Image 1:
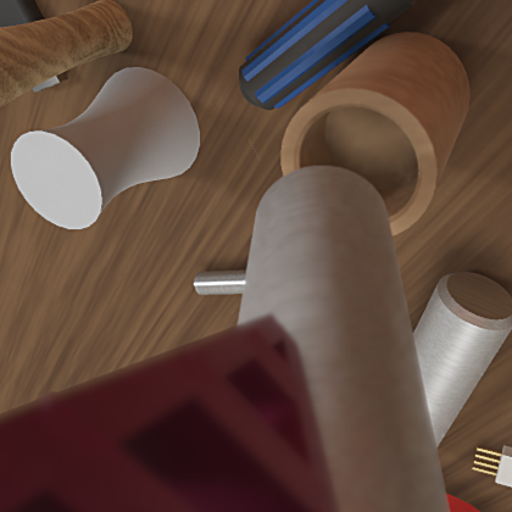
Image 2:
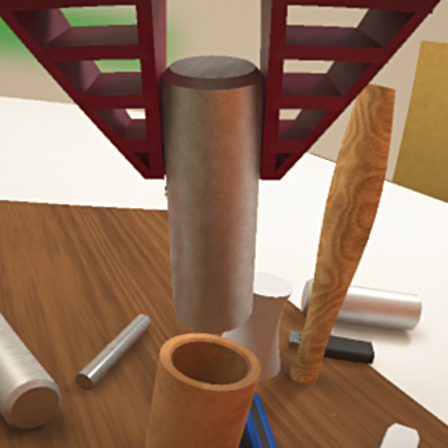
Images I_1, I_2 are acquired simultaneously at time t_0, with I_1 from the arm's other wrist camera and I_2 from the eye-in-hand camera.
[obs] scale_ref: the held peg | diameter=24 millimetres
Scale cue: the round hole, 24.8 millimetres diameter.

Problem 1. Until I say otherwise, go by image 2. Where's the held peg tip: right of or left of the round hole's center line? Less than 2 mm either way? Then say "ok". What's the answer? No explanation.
Left
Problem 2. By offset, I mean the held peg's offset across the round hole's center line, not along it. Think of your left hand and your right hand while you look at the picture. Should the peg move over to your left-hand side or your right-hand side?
It should move over to the right-hand side.
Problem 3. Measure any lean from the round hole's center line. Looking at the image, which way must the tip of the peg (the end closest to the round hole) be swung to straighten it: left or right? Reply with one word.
left
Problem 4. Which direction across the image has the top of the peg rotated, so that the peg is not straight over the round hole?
Left
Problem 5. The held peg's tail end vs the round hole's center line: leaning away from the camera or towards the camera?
Towards
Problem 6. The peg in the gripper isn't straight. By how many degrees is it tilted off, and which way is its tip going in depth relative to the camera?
17°, tip away from the camera
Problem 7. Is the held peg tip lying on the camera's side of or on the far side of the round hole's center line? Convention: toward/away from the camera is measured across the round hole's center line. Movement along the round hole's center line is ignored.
Far side
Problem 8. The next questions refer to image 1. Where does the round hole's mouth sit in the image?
(355, 169)
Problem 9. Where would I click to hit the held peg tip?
(321, 221)
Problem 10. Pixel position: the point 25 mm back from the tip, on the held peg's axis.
(323, 304)
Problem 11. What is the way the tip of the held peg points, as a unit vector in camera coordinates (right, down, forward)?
[0.01, -0.57, 0.82]
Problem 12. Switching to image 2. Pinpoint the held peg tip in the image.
(213, 310)
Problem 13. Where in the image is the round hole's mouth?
(210, 359)
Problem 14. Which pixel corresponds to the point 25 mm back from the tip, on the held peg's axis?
(212, 245)
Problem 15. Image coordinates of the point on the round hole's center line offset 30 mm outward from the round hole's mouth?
(228, 276)
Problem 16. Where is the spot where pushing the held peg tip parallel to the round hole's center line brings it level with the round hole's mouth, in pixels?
(203, 353)
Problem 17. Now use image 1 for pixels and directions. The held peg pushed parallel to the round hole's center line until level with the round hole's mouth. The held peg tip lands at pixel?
(347, 184)
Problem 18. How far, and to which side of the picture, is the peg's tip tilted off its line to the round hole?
19° to the left
